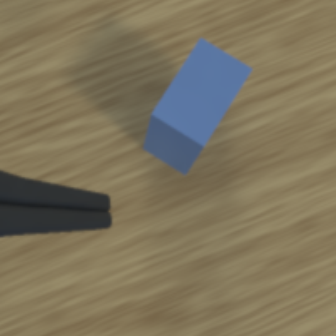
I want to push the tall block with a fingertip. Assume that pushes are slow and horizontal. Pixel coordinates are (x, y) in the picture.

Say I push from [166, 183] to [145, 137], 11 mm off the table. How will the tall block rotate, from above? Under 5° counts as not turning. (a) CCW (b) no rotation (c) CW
c
